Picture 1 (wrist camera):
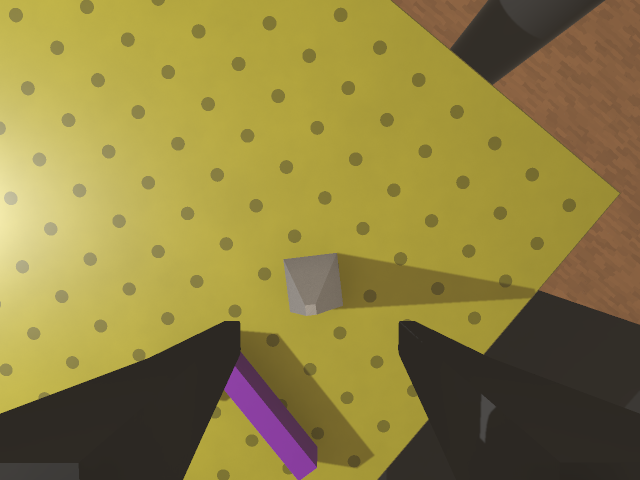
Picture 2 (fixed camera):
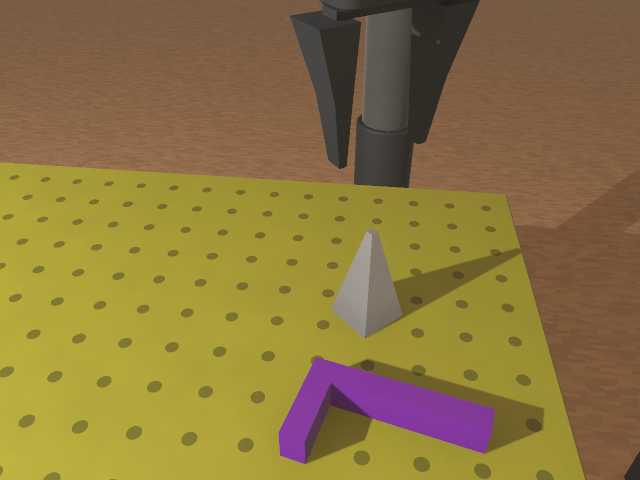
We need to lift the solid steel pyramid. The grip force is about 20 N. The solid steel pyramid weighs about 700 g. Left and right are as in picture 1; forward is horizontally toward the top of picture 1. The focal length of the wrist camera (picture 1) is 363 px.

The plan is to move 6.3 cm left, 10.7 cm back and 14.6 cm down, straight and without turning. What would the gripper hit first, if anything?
Nothing

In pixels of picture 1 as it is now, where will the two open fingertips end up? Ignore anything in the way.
(205, 401) and (287, 401)

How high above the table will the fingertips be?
2.2 cm

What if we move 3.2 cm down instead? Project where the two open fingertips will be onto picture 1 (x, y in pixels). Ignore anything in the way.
(253, 316) and (385, 316)

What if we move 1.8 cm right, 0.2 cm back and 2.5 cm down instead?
(285, 325) and (423, 325)
